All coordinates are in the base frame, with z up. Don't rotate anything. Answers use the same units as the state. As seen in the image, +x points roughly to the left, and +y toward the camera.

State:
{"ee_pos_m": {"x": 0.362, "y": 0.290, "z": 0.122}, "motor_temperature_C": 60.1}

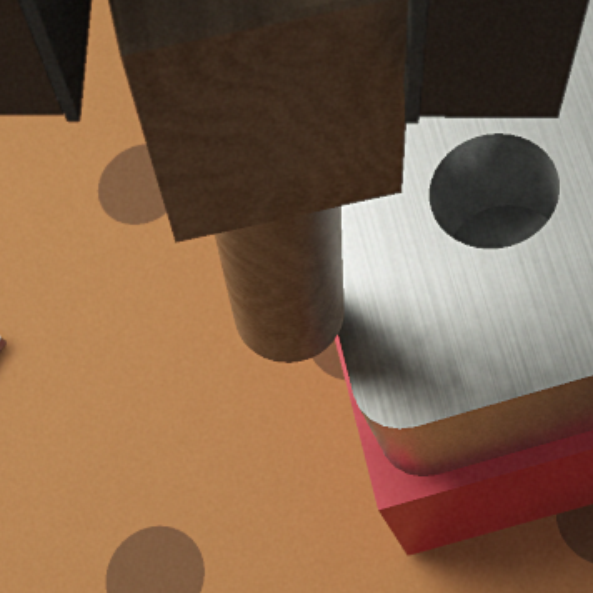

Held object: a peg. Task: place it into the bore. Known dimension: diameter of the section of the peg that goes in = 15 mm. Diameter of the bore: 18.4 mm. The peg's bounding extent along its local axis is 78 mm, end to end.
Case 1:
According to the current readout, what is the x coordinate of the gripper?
0.362 m
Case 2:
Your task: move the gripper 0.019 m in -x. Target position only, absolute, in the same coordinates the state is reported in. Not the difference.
{"x": 0.343, "y": 0.290, "z": 0.122}
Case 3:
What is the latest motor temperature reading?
60.1 C
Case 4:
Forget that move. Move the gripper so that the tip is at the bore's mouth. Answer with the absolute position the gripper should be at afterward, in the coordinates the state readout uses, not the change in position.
{"x": 0.331, "y": 0.276, "z": 0.117}
